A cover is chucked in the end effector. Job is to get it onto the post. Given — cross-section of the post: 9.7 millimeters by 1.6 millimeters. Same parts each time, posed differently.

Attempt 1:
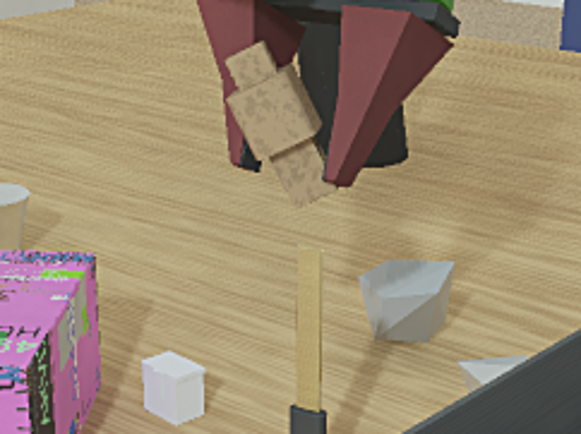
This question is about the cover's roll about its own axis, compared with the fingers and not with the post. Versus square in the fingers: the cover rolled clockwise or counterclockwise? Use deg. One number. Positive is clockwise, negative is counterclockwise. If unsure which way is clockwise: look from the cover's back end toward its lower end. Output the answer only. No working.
-23

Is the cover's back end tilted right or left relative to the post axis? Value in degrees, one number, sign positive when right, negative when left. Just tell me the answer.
-27

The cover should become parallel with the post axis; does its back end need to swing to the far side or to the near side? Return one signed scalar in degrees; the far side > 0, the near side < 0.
-7

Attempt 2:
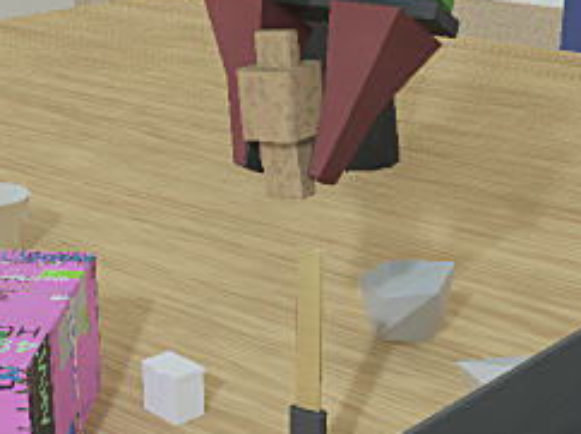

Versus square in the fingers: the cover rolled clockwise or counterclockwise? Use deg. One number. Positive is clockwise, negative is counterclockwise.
9

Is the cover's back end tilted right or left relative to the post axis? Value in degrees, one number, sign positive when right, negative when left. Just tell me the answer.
-6

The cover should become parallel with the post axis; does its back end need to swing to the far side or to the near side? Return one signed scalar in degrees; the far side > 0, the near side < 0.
-3

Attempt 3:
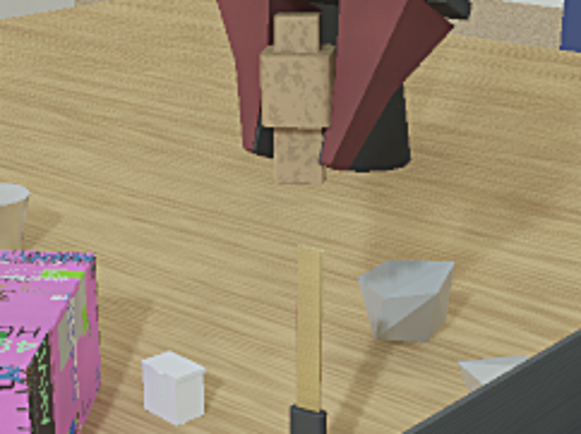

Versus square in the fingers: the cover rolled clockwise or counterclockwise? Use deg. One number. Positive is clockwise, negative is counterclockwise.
-21

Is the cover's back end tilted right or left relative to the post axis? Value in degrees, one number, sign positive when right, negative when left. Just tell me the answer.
-2

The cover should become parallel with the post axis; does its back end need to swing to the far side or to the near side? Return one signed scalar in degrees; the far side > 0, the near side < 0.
-1

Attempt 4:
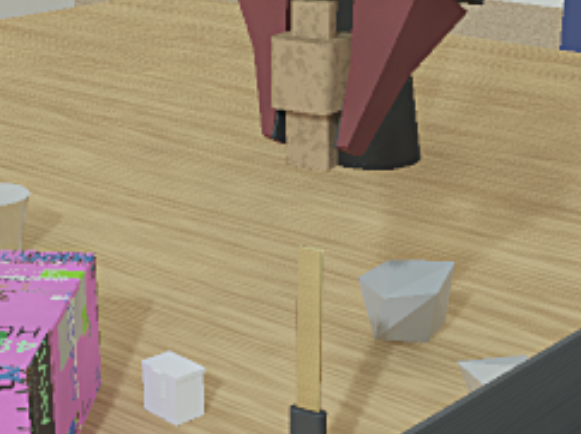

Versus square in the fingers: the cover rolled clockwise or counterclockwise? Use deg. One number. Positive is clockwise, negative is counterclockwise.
0

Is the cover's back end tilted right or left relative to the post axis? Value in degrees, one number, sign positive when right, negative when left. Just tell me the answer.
0

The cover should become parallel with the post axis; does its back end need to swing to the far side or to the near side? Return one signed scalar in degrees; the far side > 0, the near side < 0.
0

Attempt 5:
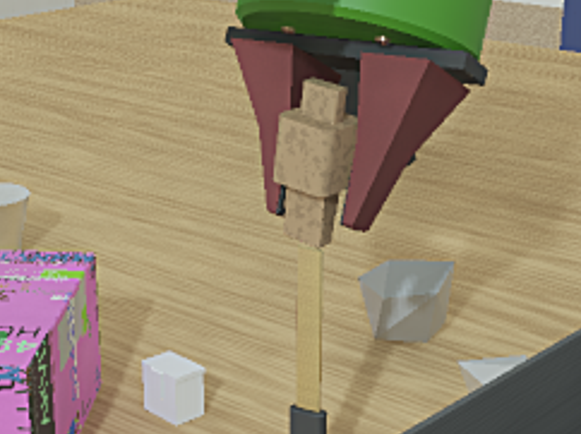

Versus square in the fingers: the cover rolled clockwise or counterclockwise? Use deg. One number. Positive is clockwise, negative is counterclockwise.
7

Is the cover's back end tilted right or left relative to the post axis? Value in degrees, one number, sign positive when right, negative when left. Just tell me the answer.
6

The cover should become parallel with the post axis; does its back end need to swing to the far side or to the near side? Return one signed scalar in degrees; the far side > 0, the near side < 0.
3

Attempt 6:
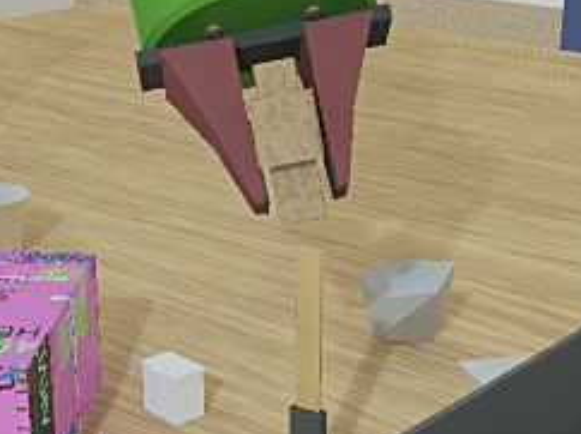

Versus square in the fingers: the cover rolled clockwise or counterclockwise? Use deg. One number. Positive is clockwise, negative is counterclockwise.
9

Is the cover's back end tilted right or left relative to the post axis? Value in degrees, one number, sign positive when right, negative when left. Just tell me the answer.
-12

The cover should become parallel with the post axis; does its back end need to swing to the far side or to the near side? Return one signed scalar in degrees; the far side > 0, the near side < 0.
-12
